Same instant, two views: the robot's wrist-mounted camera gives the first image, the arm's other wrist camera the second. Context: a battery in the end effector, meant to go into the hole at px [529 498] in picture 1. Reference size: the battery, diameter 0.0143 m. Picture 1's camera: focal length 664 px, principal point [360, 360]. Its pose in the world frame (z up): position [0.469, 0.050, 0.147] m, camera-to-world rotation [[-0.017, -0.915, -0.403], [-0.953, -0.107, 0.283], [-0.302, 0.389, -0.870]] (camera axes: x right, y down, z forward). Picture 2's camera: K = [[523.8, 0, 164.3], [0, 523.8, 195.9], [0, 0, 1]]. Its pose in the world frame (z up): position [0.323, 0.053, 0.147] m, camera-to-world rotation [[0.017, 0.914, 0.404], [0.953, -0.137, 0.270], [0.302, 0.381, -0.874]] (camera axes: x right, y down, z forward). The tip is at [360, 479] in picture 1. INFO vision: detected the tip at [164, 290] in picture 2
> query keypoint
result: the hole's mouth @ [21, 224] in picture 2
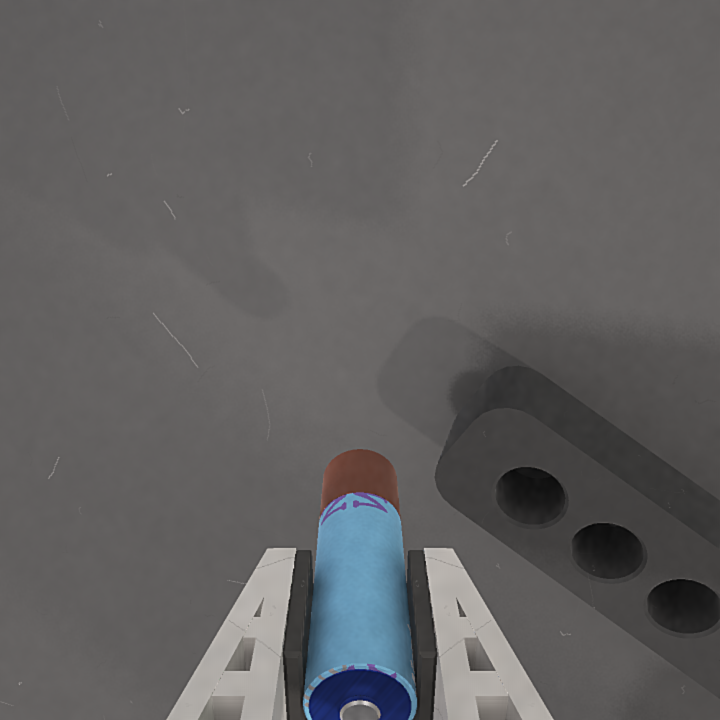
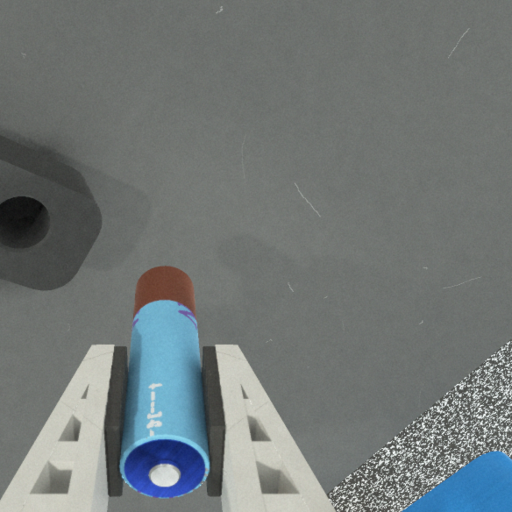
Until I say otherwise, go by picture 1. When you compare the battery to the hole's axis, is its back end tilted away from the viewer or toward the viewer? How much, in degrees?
Toward, 4°
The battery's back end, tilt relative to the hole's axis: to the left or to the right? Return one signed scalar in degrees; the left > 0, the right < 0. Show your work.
Tip at [360, 479]
50 mm back along its center line: [360, 707]
If it were straight, that would be at [242, 692]
The difference has a component of 116.8 px to the right
At about 7.92 px/mm, that's 116.8 / 7.92 = 14.7 mm
Its back end leans asin(14.7 / 50) = 17° that way, so its tip points to the left
Answer: -17
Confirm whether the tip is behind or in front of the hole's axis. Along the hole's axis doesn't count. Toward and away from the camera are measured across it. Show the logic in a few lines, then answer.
Picture 1: tip at [360, 479], hole at [529, 498]
Picture 2: tip at [164, 290], hole at [21, 224]
Let g be the gap along the axis, d the offset away from picture 1's camera, and s the offset to the right in picture 1
s ≈ -33.4 mm
In picture 1 it looks 2.5 mm out along the axis: 0.57 g + 0.81 d + 0.16 s = 2.5
In picture 2 it looks 21.2 mm out along the axis: 0.43 g - 0.88 d - 0.2 s = 21.2
Solving: g = 22.0 mm, d = -5.8 mm
Answer: In front
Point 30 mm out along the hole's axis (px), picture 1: [515, 594]
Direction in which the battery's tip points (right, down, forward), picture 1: [0.00, -0.40, 0.91]
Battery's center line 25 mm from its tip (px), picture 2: [164, 360]
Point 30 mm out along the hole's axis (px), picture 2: [30, 286]
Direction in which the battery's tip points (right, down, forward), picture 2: [0.00, -0.40, 0.91]
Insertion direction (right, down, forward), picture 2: [-0.30, -0.38, 0.87]
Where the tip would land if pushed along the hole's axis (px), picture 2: [141, 248]
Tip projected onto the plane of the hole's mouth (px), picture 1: [389, 426]
